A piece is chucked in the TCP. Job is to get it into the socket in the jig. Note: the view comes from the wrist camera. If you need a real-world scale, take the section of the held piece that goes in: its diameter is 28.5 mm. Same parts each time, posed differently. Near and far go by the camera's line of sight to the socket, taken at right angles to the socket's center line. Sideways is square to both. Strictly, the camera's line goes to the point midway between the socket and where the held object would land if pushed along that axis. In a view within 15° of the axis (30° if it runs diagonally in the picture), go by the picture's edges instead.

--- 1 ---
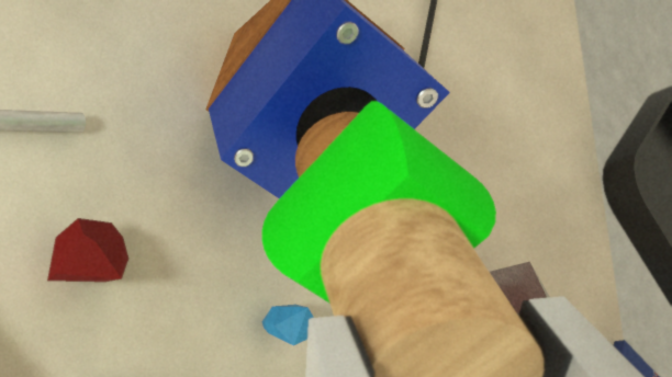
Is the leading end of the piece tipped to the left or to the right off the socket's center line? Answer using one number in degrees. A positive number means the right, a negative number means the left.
2
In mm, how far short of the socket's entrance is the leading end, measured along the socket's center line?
18.0 mm

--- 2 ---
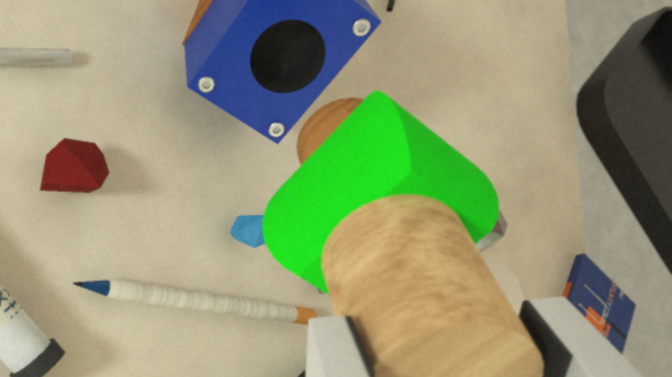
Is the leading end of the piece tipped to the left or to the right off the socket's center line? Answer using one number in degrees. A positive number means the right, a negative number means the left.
0
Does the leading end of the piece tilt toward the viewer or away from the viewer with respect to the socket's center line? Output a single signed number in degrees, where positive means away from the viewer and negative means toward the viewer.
0
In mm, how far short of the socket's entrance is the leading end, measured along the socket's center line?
69.9 mm

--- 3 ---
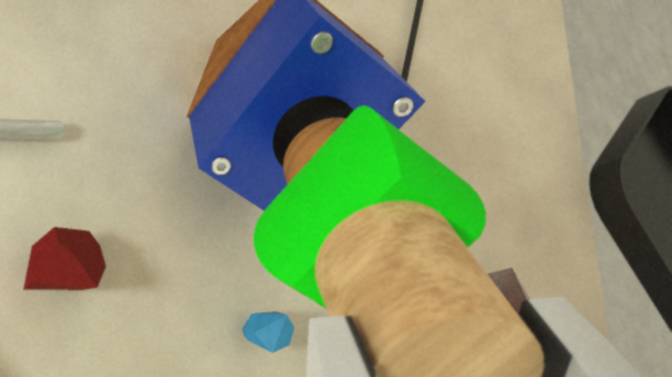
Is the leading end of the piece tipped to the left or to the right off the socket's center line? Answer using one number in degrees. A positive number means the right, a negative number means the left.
0
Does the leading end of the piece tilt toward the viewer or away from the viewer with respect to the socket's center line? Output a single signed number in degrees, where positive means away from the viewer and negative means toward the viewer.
0
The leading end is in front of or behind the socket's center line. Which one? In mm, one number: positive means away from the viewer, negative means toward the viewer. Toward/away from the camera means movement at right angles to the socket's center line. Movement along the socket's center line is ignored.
0.0
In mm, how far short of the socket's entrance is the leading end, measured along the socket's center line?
16.8 mm

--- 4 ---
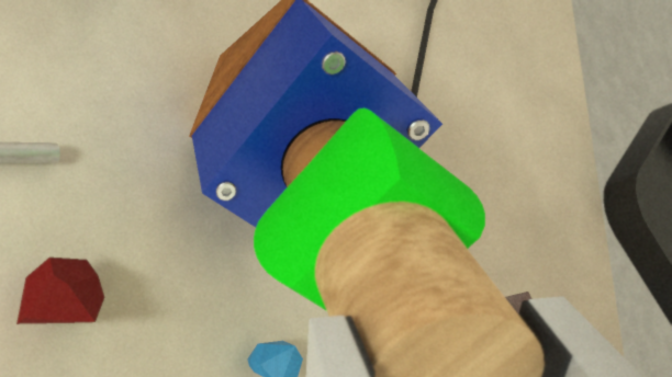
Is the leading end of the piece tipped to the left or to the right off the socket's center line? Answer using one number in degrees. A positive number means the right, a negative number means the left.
0
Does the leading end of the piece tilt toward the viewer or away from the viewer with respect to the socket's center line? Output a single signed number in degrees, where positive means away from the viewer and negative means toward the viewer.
0
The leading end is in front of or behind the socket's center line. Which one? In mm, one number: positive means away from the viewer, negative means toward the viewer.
-0.2
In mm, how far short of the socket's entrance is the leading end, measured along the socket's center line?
0.9 mm

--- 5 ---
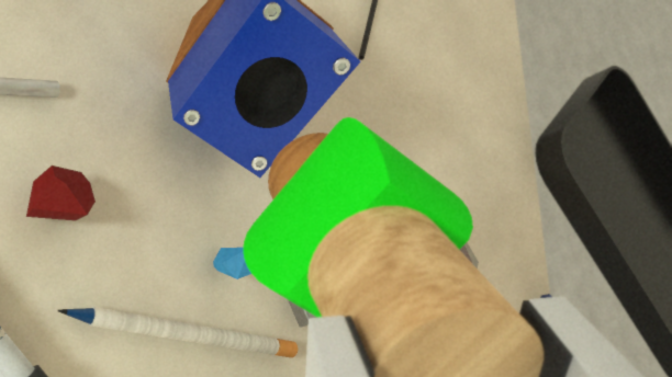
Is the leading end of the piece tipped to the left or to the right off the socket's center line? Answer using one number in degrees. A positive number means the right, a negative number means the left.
-4
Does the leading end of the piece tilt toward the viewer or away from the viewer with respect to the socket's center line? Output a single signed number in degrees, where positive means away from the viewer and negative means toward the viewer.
1
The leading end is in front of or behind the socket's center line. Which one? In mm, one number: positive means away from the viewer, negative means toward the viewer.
2.5
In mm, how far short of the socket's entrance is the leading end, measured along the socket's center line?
69.5 mm

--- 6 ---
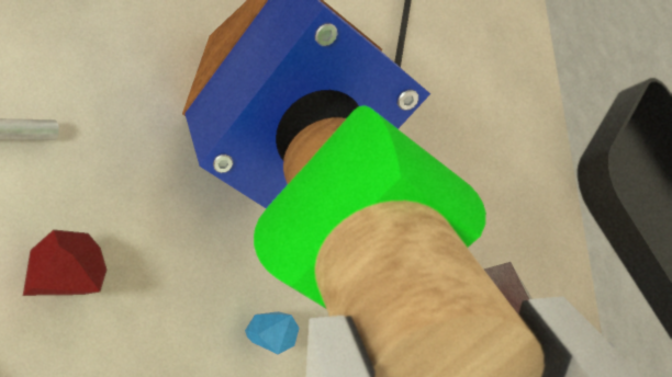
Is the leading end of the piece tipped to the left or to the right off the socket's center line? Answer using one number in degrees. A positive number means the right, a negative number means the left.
2
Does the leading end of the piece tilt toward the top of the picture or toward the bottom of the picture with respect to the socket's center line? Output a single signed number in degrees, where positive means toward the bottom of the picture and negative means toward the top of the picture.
0
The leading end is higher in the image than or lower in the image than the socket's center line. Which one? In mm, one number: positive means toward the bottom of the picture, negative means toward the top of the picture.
3.6
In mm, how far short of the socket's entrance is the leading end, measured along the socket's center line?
12.3 mm

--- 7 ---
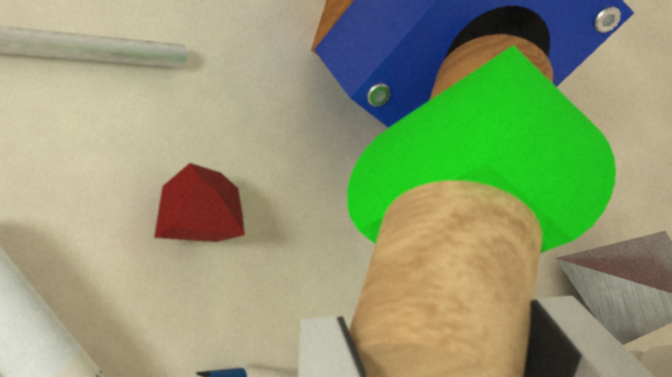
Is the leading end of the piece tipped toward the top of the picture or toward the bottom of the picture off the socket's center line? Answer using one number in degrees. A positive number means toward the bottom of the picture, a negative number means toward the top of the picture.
-29
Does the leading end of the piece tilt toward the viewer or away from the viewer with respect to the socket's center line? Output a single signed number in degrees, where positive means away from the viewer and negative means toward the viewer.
12
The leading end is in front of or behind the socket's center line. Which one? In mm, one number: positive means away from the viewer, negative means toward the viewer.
-1.1
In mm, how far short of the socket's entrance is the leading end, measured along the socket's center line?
7.2 mm

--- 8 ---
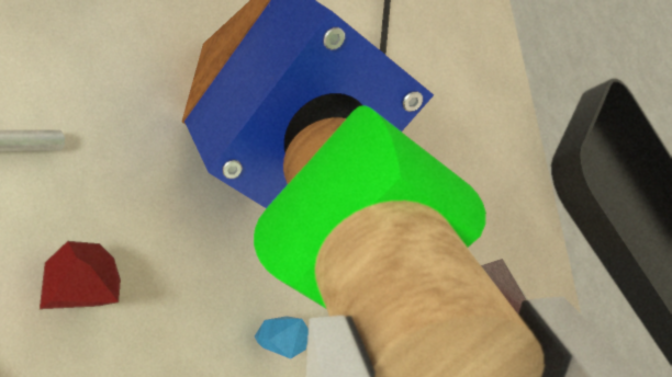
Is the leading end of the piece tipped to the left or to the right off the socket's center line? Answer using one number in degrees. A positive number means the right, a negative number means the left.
5
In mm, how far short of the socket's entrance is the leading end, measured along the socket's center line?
12.5 mm
